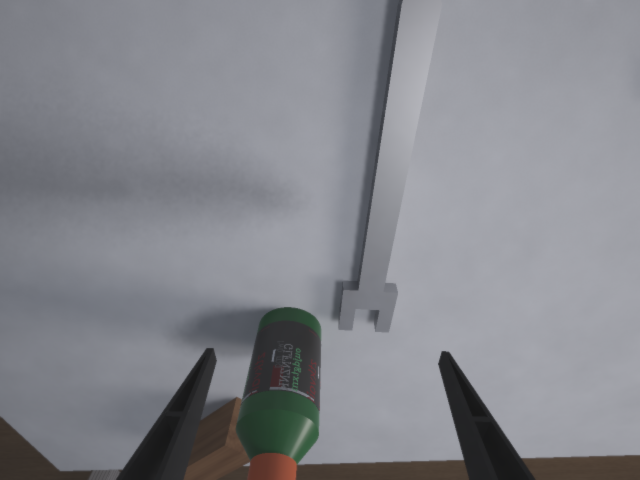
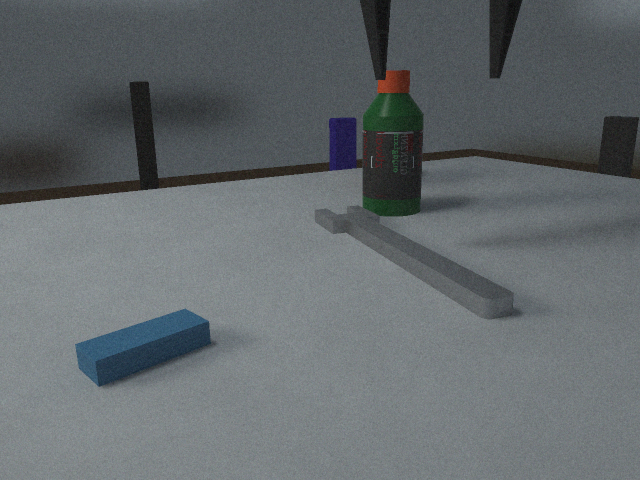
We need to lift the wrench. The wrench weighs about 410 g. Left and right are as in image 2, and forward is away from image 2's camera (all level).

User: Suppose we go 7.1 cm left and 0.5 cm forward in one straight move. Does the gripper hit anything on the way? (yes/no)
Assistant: no
